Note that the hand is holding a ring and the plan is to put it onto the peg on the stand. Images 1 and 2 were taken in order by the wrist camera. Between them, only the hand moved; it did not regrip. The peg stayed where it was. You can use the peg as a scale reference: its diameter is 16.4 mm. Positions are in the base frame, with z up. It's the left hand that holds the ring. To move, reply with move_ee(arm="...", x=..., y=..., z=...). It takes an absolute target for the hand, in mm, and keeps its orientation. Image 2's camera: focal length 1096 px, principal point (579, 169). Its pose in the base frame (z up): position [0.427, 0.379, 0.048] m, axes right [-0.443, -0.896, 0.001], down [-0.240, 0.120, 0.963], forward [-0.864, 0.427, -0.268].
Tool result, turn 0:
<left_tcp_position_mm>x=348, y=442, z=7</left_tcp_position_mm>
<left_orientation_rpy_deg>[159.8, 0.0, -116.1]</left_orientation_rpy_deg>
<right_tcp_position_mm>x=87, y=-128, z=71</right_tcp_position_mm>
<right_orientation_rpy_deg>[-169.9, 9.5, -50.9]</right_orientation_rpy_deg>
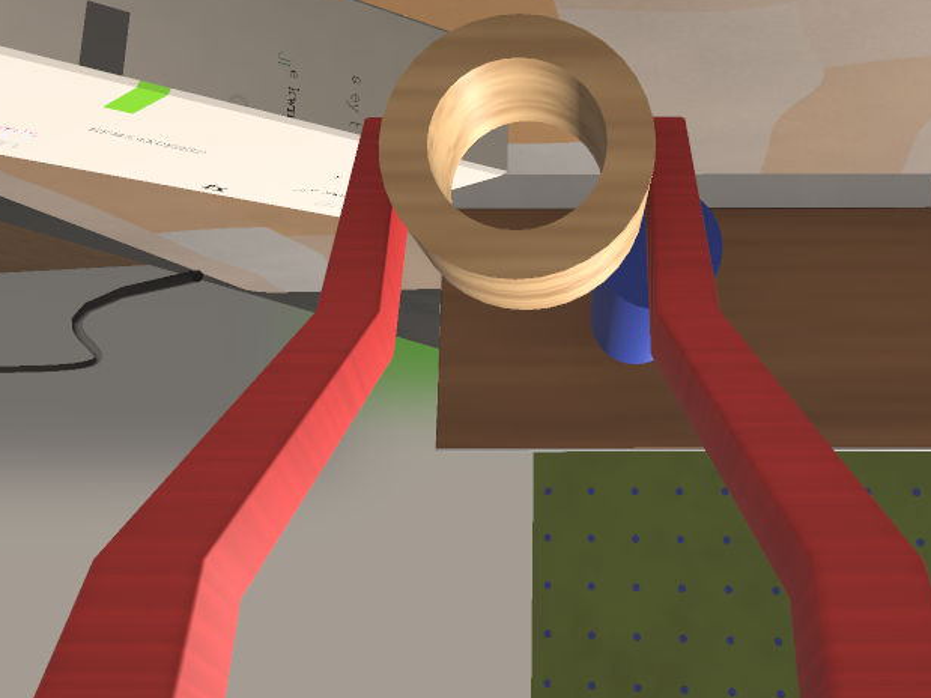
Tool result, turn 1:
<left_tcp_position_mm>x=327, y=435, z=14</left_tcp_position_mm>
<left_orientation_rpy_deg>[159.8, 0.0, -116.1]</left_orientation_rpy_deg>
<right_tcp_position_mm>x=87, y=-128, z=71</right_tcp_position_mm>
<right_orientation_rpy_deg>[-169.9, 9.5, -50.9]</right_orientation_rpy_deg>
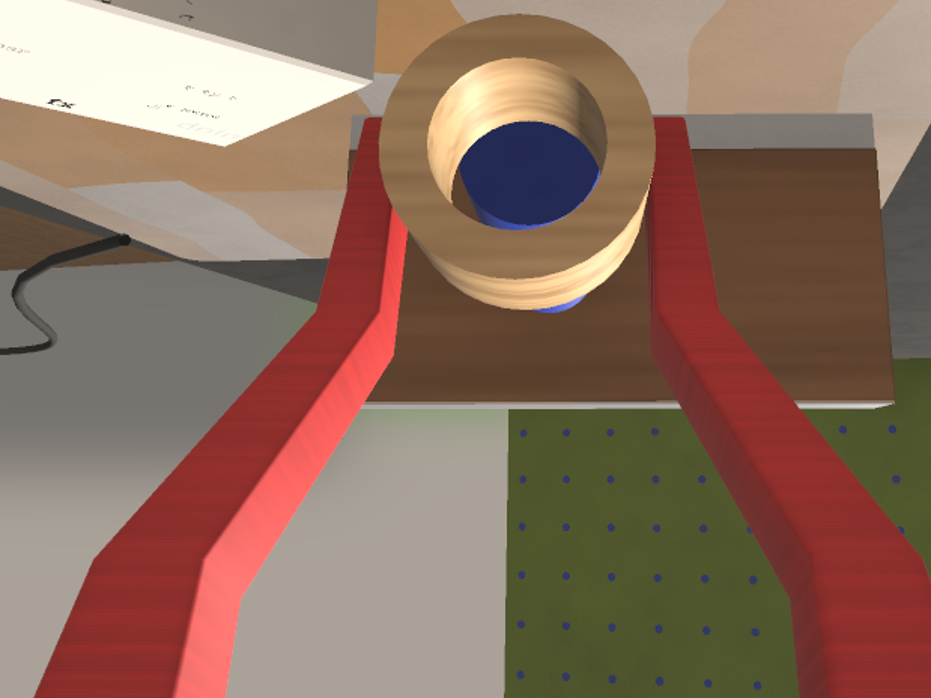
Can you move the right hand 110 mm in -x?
move_ee(arm="right", x=-23, y=-128, z=71)
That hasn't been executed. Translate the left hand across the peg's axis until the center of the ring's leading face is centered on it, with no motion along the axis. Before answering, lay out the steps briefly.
Now at x=327, y=435, z=14
Move by x=0, y=0, z=-5
x: 327 + 0 = 327
y: 435 + 0 = 435
z: 14 - 5 = 9
Answer: move_ee(arm="left", x=327, y=435, z=9)
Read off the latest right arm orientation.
[-169.9, 9.5, -50.9]
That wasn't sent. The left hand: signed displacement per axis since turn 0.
x=-21, y=-7, z=7
